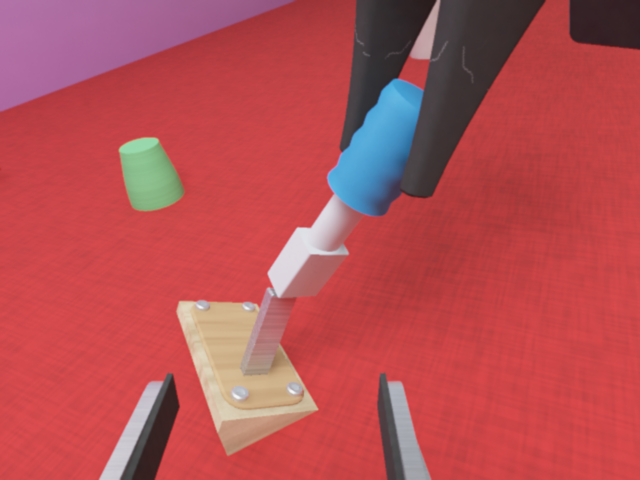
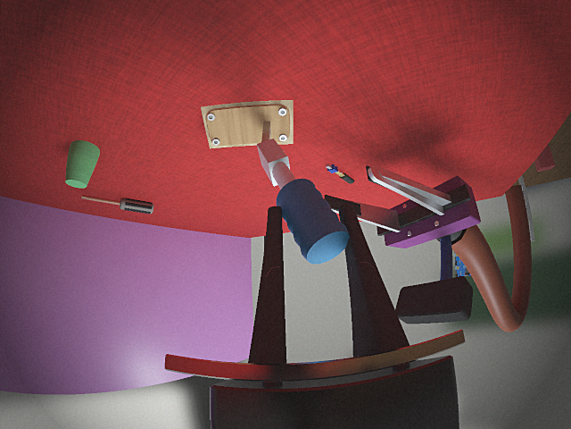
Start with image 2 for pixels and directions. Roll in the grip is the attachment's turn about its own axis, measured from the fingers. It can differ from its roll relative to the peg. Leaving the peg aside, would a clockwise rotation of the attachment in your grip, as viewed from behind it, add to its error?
No
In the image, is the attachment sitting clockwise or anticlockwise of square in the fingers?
anticlockwise
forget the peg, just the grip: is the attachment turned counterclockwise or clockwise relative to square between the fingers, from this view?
counterclockwise
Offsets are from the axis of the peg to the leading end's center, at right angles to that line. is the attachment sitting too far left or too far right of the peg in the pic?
too far right
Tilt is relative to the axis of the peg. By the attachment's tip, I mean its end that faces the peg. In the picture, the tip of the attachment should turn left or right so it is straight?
right
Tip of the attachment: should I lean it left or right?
Right.
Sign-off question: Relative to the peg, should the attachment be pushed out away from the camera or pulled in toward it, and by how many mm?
Out away from the camera, 2.0 mm
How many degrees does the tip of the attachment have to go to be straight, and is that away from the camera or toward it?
3.6°, toward the camera
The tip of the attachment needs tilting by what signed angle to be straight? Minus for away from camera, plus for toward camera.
+3.6°
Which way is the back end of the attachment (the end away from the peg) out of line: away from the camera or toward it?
Toward it
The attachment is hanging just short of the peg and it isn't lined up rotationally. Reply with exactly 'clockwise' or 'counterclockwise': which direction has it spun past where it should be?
counterclockwise
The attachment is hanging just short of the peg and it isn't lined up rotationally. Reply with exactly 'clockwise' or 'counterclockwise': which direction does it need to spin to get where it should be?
clockwise
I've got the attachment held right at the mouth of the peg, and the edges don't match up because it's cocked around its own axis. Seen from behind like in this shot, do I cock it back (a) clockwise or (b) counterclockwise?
a
